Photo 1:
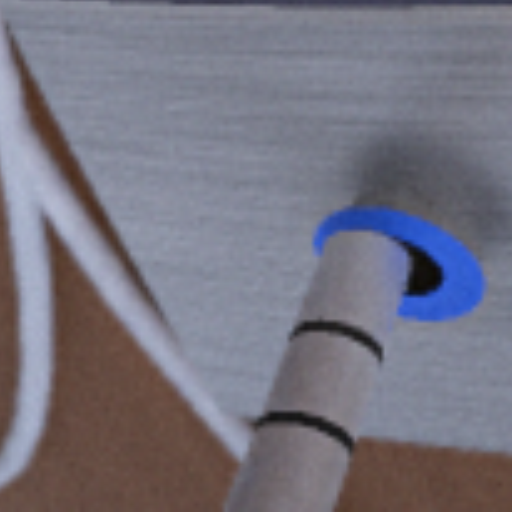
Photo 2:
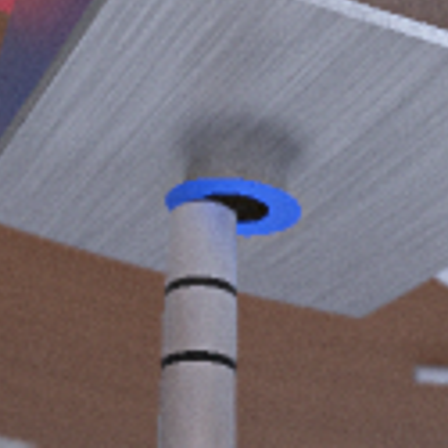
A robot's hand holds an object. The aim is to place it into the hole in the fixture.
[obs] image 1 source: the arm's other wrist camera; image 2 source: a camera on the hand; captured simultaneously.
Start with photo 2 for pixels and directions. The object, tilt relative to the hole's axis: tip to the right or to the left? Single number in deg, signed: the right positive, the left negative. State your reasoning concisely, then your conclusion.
Tip at (203, 210)
20 mm back along its center line: (197, 399)
If it were straight, that would be at (175, 404)
The difference has a component of 21.1 px to the right
At about 11.87 px/mm, that's 21.1 / 11.87 = 1.8 mm
Its tail end leans asin(1.8 / 20) = 5° that way, so its tip points to the left
=> -5
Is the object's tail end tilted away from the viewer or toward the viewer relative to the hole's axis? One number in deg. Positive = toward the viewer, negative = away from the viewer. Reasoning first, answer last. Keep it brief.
If it were straight, the object would be seen about 65° from end-on
It's seen about 59° from end-on
Its tail end leans 65 - 59 = 6° toward the viewer, so its tip points away from the viewer
=> 6
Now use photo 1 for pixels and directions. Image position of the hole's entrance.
(398, 265)
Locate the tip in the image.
(369, 247)
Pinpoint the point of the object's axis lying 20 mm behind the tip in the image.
(289, 480)
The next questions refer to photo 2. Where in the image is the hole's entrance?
(233, 208)
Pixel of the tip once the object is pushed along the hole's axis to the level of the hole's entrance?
(203, 206)
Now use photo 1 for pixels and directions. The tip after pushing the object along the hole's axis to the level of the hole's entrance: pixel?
(372, 242)
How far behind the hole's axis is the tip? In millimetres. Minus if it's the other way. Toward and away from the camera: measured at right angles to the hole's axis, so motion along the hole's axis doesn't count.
-1.4
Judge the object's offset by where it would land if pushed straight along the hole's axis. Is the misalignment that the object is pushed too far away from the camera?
No
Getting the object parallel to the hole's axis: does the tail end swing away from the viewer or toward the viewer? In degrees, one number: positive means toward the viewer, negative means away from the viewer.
-2
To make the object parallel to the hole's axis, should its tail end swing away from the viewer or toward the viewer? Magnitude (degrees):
away, 2°
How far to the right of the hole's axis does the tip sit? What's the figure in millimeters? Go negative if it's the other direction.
-2.4
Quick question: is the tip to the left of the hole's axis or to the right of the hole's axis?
left
